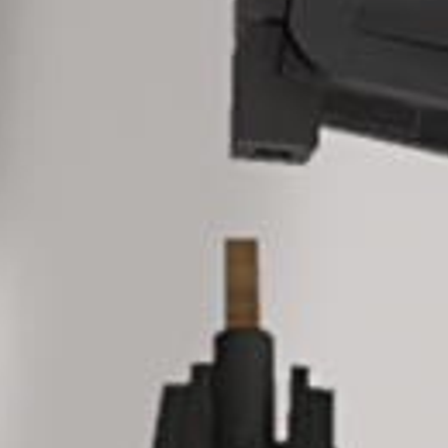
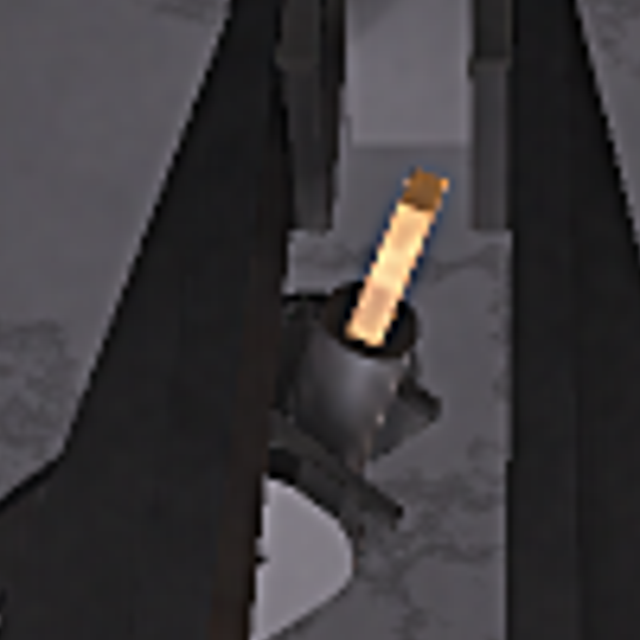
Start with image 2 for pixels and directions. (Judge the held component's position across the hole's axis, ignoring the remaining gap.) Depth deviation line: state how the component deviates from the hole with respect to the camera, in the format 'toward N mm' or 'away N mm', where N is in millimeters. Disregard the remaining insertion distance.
away 4 mm

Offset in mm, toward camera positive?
-4 mm

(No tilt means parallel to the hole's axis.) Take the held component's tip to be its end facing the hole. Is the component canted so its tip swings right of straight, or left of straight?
Right

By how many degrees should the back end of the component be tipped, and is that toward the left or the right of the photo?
18.0°, toward the right.
